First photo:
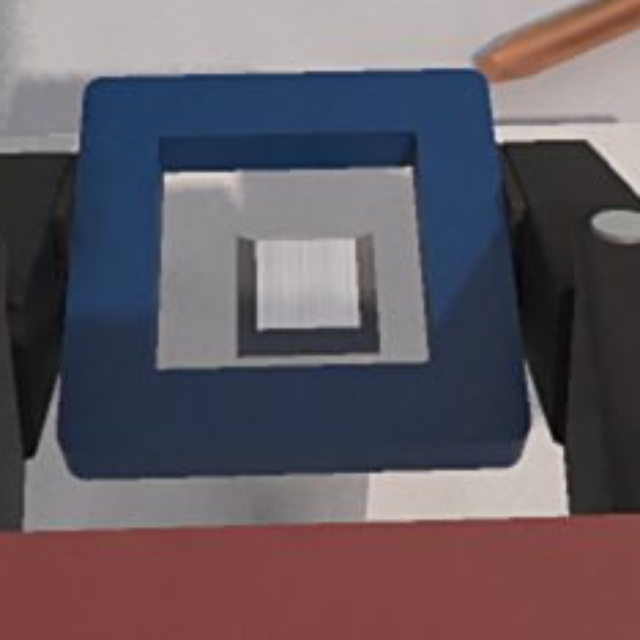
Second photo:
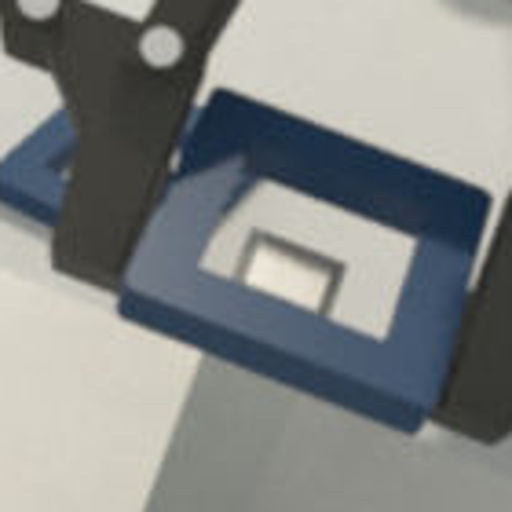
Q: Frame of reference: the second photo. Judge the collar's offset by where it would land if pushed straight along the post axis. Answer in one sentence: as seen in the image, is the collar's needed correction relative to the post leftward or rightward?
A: Its needed correction is leftward.
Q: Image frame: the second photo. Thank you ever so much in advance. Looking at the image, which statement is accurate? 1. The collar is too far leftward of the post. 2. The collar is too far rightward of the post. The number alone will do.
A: 2
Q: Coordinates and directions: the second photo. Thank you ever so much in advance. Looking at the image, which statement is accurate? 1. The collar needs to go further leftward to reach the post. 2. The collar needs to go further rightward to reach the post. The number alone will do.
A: 1
